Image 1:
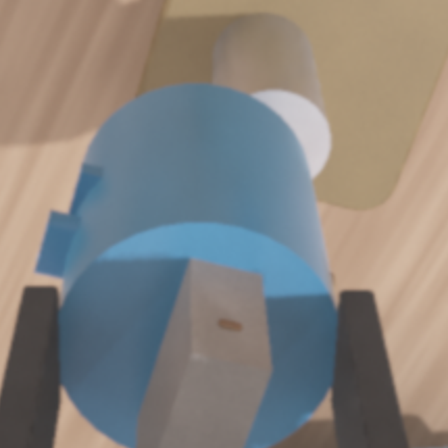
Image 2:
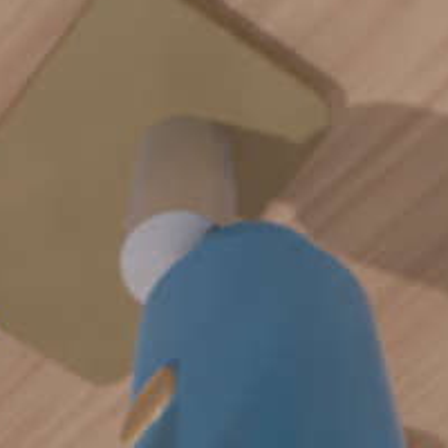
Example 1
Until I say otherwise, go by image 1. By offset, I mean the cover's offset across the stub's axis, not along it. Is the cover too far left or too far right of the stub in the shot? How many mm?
Left, 12.9 mm
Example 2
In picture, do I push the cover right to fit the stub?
Yes
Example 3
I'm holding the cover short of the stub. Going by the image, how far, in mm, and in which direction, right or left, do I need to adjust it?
12.9 mm, right
